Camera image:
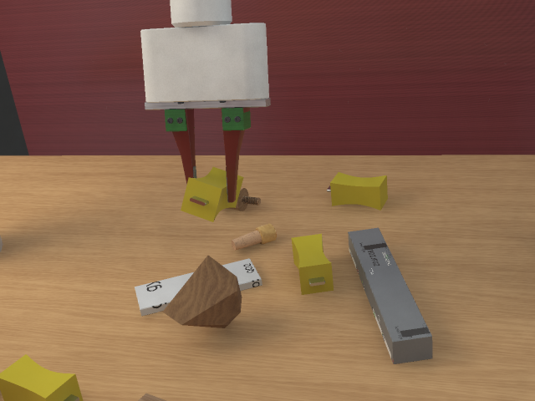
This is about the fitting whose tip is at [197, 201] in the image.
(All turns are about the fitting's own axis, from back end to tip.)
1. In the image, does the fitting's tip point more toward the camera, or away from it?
toward

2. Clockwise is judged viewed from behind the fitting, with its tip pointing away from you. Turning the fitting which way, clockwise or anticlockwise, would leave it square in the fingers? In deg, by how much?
18 degrees clockwise
